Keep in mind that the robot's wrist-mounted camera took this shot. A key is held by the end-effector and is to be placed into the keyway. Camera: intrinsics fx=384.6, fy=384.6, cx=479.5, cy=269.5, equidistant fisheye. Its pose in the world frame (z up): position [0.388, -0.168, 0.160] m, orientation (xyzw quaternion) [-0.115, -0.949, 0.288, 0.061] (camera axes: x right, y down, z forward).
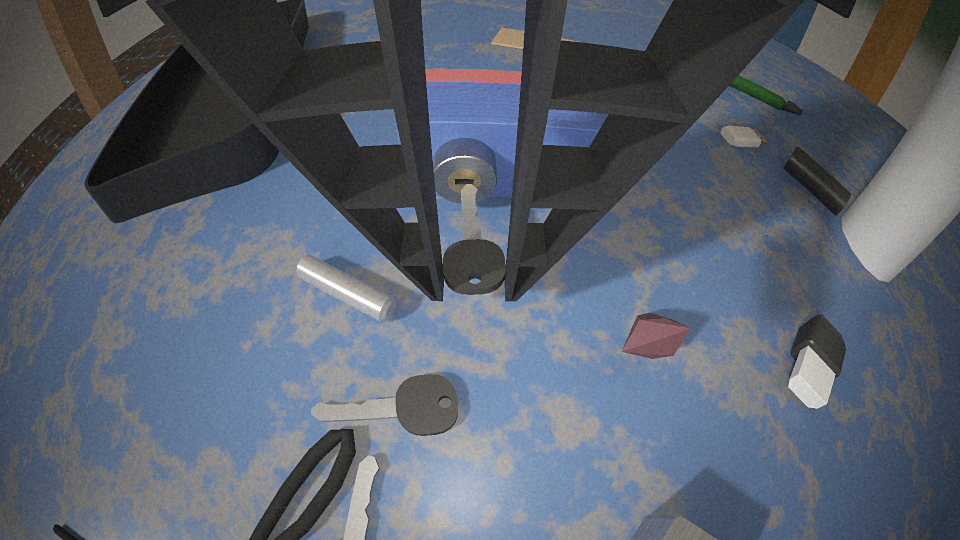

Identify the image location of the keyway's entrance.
(464, 181)

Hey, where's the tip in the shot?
(469, 186)

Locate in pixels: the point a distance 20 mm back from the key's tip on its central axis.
(471, 226)

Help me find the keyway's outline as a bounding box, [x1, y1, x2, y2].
[454, 178, 473, 184]

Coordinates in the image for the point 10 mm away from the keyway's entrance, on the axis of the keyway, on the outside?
(464, 201)

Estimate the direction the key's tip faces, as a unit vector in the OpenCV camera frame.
[-0.06, -0.80, 0.60]

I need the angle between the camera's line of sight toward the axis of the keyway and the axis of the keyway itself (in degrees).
42.8

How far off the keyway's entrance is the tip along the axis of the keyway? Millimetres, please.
2 mm

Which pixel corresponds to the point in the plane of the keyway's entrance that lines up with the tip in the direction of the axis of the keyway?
(469, 181)

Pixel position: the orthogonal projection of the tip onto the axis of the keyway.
(464, 186)

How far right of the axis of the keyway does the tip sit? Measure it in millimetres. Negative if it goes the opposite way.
+2

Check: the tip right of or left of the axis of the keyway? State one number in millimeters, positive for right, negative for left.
+2

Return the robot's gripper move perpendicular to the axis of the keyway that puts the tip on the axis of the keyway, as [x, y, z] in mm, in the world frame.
[1.8, -0.4, 0.0]

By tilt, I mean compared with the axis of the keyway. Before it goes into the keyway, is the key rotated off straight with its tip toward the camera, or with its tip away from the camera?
It's rotated with its tip away from the camera.

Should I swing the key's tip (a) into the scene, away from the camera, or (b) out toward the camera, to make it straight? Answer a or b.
b

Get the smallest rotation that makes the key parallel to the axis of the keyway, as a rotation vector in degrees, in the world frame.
[-3, 1, -2]
